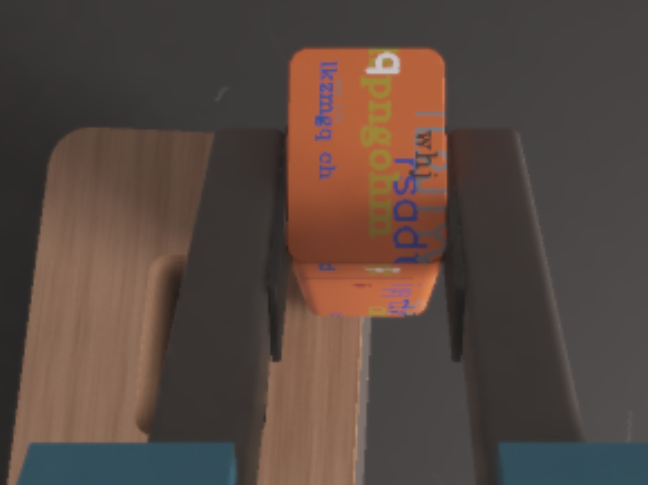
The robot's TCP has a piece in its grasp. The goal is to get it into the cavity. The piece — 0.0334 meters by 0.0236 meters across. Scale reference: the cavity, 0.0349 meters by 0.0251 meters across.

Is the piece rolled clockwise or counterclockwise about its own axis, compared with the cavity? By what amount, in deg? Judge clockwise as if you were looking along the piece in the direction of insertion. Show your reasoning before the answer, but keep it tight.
Across its tip, its midline runs from [307, 231] to [425, 231]
Matched to the cavity, that would run from [307, 228] to [425, 234]
So it's rolled about 3° counterclockwise
=> Counterclockwise, 3°
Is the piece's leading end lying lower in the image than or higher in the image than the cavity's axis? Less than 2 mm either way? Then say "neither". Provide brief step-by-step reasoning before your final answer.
Tip at [366, 231], cavity at [206, 345]
Gap along the axis ≈ 1.0 mm
Pushed straight in, it lands at [366, 232]
Its miss has a component of 112.7 px up in the image
Scale that way ≈ 5.07 px/mm
Offset = 112.7 / 5.07 = 22.2 mm
=> Higher
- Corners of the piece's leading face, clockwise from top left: [308, 150], [424, 150], [427, 316], [305, 316]
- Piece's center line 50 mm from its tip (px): [366, 170]
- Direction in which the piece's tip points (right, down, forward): [0.00, 0.28, 0.96]
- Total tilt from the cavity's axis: 0°
